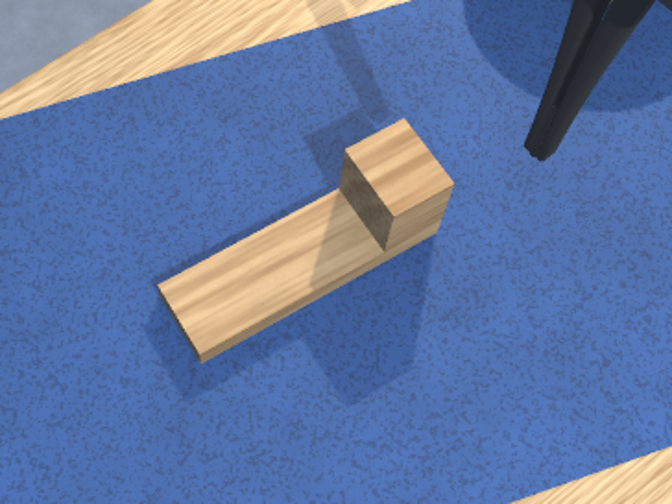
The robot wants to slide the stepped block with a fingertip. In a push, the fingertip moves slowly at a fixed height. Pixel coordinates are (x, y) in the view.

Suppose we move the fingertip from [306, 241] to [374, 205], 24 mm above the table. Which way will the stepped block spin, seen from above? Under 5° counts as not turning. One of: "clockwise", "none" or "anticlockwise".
none
